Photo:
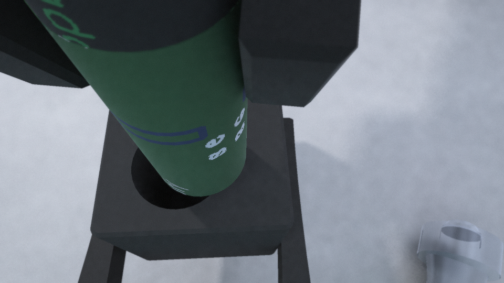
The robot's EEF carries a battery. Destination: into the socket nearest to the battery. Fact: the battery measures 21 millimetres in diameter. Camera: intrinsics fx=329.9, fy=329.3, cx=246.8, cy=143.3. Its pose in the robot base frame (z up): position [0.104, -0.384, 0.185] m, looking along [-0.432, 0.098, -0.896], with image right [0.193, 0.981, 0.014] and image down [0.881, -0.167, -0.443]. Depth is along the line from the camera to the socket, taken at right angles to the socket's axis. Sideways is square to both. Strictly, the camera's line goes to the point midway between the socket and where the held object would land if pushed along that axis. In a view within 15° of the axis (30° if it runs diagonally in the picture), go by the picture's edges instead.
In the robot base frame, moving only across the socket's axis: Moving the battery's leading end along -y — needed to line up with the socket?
Yes

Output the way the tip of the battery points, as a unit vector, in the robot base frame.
[-0.06, 0.01, -1.00]

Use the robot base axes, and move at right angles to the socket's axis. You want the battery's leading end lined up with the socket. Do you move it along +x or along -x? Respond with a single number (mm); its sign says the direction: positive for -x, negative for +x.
0.9

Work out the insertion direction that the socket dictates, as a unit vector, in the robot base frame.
[-0.01, 0.00, -1.00]

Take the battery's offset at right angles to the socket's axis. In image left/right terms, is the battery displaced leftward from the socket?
No

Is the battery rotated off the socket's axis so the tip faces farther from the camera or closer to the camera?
Farther

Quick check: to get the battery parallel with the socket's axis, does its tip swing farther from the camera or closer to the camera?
Closer

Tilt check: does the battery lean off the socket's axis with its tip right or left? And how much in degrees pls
Right, 1 deg

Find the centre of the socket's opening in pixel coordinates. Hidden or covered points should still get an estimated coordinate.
(178, 163)

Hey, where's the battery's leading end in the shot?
(201, 152)

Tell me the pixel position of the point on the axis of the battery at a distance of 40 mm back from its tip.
(163, 34)

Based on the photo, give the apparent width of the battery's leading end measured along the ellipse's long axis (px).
90 px

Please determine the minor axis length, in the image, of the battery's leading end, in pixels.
82 px

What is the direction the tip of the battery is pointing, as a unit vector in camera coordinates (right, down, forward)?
[-0.01, 0.39, 0.92]

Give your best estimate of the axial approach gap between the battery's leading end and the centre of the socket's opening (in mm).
6.1 mm

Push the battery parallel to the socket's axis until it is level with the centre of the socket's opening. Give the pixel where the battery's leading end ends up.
(204, 162)

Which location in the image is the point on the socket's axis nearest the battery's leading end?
(173, 154)

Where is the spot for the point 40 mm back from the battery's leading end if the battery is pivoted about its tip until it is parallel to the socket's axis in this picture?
(166, 21)
